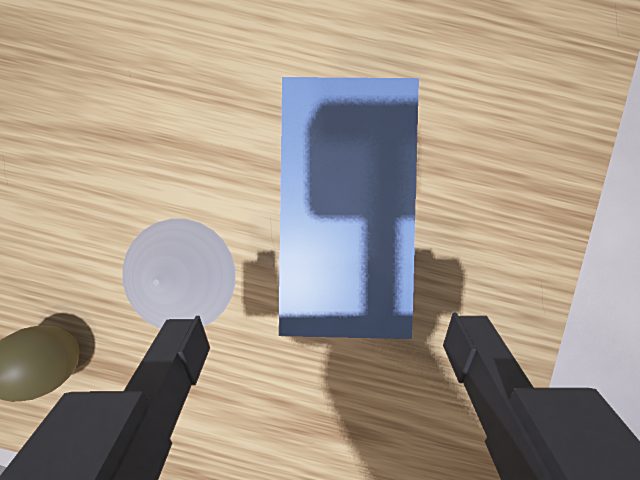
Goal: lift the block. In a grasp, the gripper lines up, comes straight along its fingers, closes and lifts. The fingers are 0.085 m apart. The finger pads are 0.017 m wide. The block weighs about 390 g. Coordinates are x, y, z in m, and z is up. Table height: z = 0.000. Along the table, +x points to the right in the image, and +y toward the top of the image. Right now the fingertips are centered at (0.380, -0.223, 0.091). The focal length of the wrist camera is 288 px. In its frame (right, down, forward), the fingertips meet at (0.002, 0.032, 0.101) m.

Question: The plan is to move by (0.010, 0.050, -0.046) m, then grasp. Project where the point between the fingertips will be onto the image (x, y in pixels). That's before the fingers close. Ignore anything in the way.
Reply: (344, 201)

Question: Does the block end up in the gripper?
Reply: Yes.

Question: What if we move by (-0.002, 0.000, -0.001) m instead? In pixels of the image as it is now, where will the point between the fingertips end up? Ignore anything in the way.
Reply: (320, 329)

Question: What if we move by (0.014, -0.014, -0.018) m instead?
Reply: (358, 349)

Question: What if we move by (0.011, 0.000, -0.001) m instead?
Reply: (356, 329)

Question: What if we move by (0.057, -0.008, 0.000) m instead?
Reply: (487, 354)
